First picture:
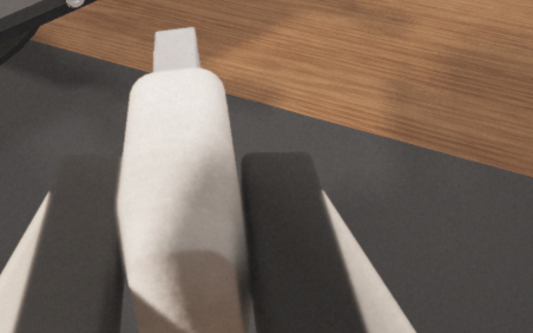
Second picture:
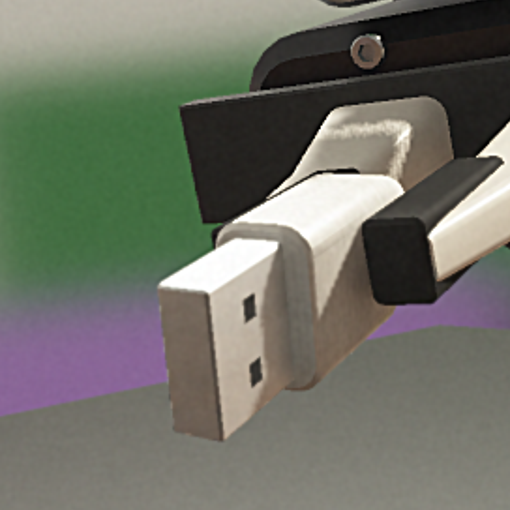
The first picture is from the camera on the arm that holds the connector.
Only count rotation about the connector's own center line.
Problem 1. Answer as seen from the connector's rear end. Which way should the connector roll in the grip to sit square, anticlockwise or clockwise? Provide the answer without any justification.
clockwise
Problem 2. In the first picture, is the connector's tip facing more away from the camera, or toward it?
away
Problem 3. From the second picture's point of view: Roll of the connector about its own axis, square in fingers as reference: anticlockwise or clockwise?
clockwise
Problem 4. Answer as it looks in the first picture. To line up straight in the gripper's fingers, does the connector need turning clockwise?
yes
